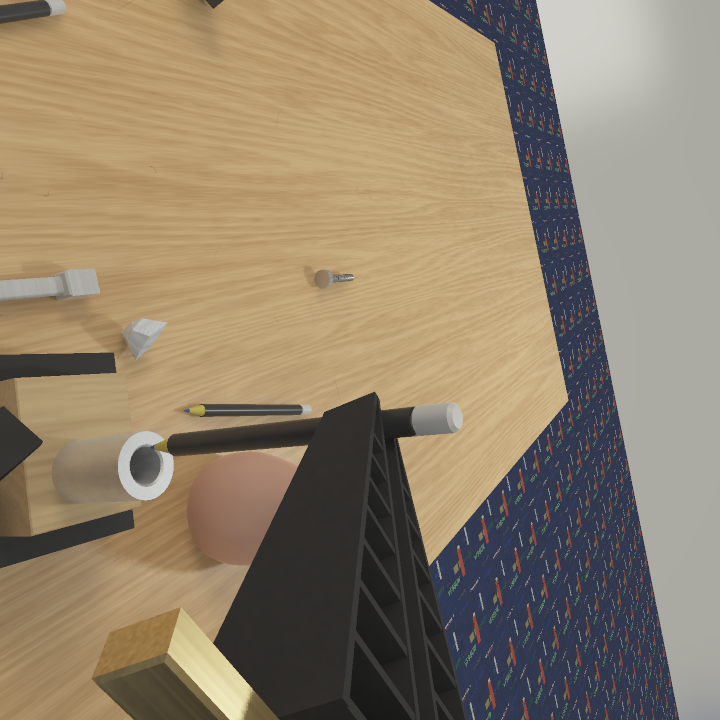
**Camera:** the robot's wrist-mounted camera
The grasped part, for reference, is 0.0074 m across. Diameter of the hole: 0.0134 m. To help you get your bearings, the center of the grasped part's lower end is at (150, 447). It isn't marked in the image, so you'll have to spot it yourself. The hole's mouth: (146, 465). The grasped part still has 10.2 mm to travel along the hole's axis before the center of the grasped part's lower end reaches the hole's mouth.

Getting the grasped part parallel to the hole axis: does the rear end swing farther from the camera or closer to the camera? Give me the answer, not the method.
Farther
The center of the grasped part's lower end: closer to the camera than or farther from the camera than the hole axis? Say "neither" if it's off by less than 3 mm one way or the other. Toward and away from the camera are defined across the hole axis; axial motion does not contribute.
Closer
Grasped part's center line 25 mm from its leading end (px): (201, 442)
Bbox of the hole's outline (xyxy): [131, 446, 162, 484]
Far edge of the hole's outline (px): (162, 463)
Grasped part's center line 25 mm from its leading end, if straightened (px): (204, 441)
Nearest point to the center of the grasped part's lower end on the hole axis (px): (166, 463)
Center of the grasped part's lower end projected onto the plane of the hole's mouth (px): (130, 449)
